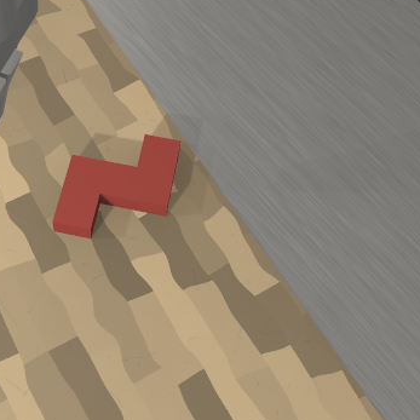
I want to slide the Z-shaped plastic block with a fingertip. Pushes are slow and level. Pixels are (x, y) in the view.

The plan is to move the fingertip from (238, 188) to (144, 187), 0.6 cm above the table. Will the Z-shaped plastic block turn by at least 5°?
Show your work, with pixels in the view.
In the view, it goes mostly left.
The center of mass is at (118, 185).
The push's line passes through the center of mass.
Pushing left, through the center of mass, slides it with almost no turn.
Answer: No
